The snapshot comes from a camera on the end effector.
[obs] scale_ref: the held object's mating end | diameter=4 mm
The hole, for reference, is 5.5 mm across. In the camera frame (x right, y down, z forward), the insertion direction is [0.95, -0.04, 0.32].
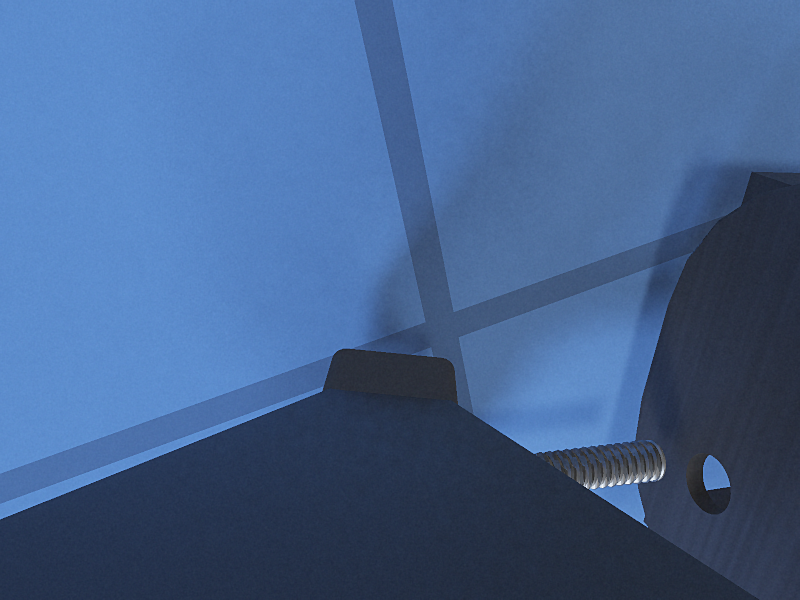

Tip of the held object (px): x=654, y=459
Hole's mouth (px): x=707, y=483
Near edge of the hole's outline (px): x=729, y=481
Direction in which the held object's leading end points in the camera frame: [0.96, -0.05, 0.28]
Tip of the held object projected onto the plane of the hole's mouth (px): x=675, y=457
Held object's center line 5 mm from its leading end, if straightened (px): x=609, y=465
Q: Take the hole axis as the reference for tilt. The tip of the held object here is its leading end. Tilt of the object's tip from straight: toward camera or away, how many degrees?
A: Toward, 3°
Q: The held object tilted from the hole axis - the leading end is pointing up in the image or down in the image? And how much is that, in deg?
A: Down, 1°
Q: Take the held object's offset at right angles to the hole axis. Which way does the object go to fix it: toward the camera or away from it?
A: Toward the camera, 3.5 mm.
